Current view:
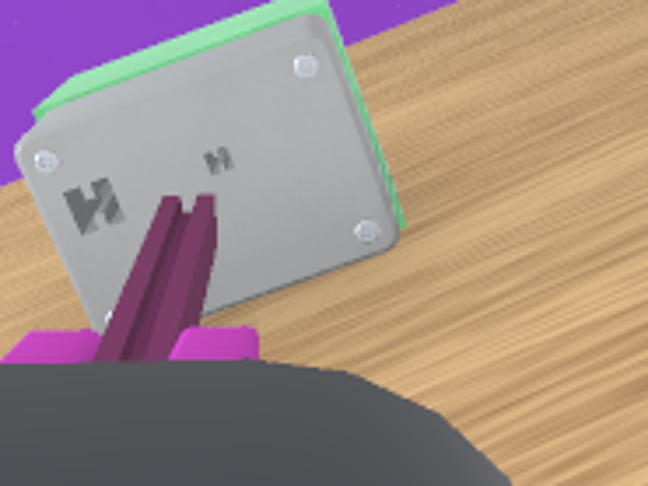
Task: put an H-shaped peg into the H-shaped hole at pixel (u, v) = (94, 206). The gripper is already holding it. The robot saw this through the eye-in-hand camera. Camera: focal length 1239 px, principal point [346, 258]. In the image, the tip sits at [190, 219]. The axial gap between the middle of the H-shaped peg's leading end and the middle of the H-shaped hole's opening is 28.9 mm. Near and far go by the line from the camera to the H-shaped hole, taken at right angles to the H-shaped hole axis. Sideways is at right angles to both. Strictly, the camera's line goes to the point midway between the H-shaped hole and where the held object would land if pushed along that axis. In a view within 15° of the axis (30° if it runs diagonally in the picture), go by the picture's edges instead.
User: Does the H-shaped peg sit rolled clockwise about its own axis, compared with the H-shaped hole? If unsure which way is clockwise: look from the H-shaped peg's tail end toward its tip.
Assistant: yes
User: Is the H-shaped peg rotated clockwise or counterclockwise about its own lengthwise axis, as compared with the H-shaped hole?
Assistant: clockwise
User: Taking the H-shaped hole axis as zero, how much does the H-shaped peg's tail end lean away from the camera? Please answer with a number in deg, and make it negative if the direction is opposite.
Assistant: 0
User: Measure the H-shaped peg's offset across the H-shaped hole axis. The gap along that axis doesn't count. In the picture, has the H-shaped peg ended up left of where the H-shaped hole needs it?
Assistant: No
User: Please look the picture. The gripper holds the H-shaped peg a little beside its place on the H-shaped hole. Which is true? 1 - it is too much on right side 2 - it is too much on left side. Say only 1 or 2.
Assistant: 1
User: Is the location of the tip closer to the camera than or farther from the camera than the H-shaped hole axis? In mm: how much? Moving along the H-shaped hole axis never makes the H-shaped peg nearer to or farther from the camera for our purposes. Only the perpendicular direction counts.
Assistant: 13.7 mm closer
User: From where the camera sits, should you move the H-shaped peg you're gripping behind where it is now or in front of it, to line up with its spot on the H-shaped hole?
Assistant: Behind
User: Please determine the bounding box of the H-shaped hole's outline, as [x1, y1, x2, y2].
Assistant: [64, 177, 124, 235]
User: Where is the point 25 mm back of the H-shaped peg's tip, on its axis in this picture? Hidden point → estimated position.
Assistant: [174, 269]
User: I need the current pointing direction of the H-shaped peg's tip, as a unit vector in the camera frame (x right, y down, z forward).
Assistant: [-0.03, -0.30, 0.95]
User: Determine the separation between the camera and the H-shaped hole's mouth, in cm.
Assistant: 22.3 cm
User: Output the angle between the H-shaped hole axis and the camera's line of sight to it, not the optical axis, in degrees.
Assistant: 18
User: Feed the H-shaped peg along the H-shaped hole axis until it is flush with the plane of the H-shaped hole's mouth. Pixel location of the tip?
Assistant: [204, 176]
